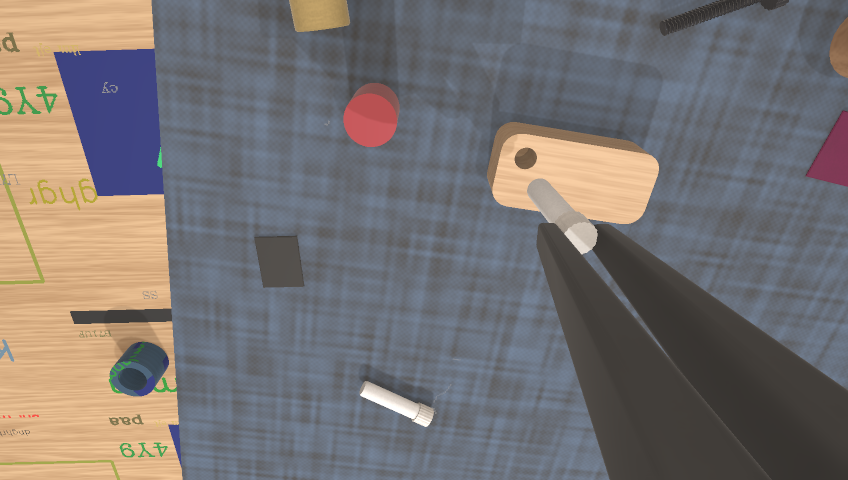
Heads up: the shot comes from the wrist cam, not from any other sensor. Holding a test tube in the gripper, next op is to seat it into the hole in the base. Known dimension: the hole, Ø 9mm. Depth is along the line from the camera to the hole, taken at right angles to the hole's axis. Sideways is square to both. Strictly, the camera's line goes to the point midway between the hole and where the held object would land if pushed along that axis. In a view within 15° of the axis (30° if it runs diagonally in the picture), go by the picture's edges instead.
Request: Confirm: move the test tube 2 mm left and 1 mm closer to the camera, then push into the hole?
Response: No. That move goes the wrong way. Swing the test tube's rear end 4 degrees left and 3 degrees closer to the camera, pivoting on its tip. Shift the test tube 2 mm right and 1 mm closer to the camera. Then guide it straight in.

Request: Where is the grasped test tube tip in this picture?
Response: [537, 188]

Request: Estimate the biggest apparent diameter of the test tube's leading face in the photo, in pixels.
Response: 22

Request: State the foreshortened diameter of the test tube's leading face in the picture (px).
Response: 19

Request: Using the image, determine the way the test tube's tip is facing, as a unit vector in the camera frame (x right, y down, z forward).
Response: [-0.10, -0.43, 0.90]

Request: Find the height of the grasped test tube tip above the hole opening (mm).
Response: 31

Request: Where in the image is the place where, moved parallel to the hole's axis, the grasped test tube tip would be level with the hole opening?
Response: [522, 162]

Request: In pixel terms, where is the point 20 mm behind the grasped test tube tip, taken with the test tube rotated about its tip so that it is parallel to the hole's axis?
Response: [550, 210]
